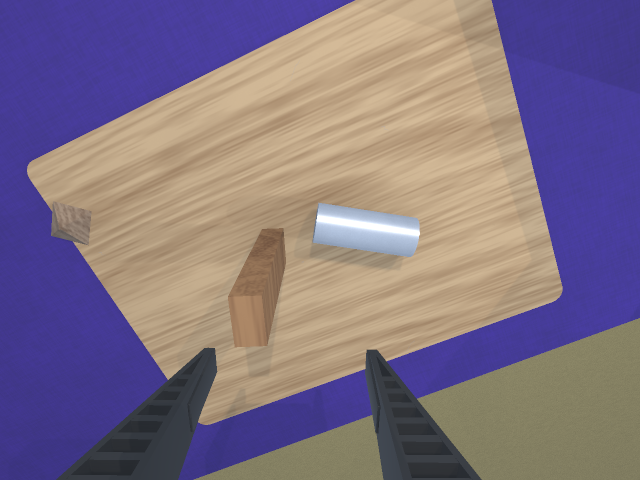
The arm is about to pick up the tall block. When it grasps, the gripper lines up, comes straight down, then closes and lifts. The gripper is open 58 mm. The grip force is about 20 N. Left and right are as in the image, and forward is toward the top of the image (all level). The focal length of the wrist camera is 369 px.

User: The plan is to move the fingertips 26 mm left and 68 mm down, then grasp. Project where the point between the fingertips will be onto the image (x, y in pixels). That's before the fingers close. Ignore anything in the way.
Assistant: (254, 285)

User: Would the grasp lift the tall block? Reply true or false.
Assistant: true

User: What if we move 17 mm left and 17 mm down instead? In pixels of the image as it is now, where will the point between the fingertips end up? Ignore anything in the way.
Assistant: (254, 336)

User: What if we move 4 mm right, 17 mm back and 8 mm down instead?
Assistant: (302, 382)
